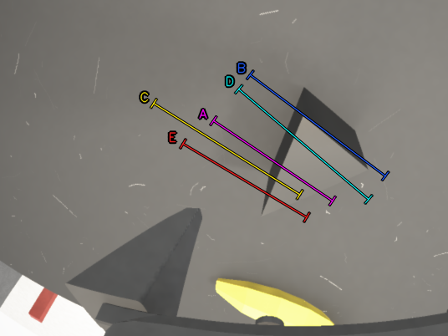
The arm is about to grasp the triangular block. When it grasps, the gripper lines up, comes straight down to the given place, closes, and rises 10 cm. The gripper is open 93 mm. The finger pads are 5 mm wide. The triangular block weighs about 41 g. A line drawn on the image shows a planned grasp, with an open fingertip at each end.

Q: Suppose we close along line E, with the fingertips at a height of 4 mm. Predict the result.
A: The fingers miss it, and close on air.
